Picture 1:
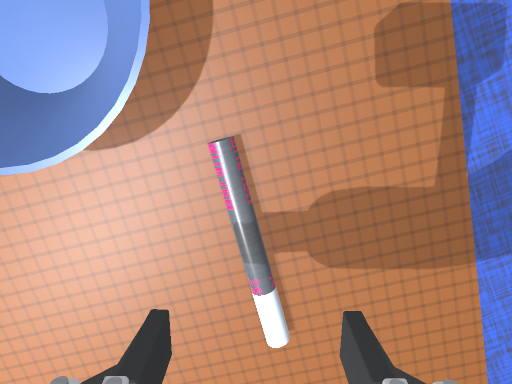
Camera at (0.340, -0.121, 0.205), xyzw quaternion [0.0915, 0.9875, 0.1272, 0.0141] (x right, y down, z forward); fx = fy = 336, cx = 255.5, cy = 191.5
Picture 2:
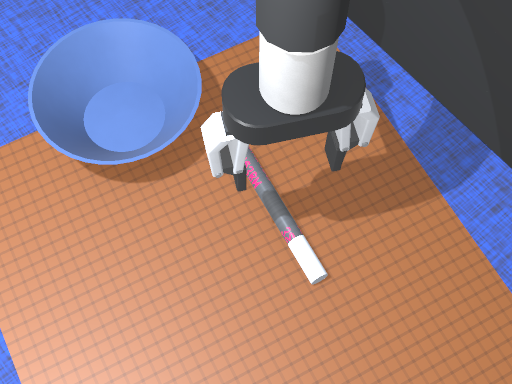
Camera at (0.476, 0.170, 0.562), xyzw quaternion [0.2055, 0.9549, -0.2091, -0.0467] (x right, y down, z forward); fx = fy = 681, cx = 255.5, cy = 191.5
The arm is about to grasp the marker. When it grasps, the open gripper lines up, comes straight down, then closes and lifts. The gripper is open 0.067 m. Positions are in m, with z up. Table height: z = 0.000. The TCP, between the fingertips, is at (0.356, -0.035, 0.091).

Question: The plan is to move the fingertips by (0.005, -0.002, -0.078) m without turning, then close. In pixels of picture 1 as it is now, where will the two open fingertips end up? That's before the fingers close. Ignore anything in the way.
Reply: (193, 248) and (302, 249)

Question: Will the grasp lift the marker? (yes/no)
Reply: no
